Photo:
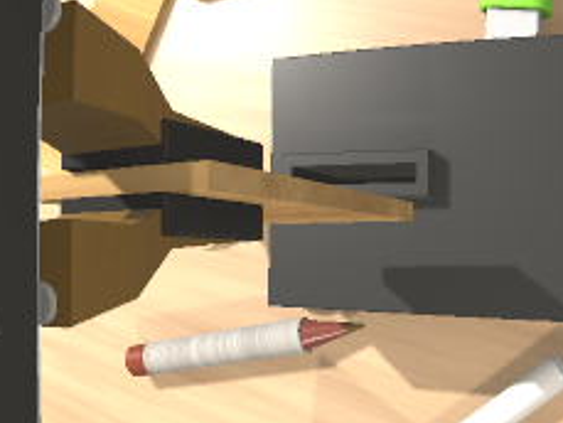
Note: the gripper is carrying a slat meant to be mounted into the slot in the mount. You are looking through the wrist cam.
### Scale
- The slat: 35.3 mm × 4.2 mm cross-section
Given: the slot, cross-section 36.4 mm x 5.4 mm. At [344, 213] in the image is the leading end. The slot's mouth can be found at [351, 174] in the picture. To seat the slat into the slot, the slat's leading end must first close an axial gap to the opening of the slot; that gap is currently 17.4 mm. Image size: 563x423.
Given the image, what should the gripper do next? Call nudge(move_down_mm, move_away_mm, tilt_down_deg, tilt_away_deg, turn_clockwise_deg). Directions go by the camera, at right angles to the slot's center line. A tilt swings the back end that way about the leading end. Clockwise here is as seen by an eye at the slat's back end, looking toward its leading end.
nudge(-10.3, 7.9, 0, 0, 2)
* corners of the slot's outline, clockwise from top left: [291, 166], [416, 162], [416, 183], [291, 185]
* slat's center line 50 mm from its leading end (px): [240, 199]
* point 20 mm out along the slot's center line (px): [320, 165]
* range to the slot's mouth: 21.7 cm
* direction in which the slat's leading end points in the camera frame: [0.55, 0.00, 0.83]
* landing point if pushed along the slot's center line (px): [370, 217]
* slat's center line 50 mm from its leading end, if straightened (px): [240, 198]
